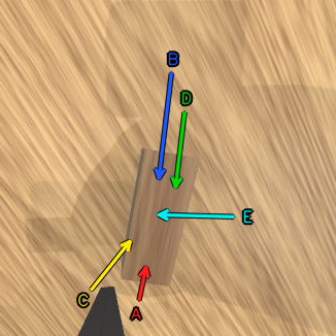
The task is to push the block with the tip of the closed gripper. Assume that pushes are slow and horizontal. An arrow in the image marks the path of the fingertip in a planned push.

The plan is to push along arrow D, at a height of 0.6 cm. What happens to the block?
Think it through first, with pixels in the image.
The push goes from [184, 112] to [175, 186].
In the image, it goes mostly down.
The center of mass is at [155, 215].
The push's line passes right of the center of mass.
Pushing down, right of the center of mass, turns it clockwise.
Answer: It slides, and turns clockwise by about 5° (seen from above).
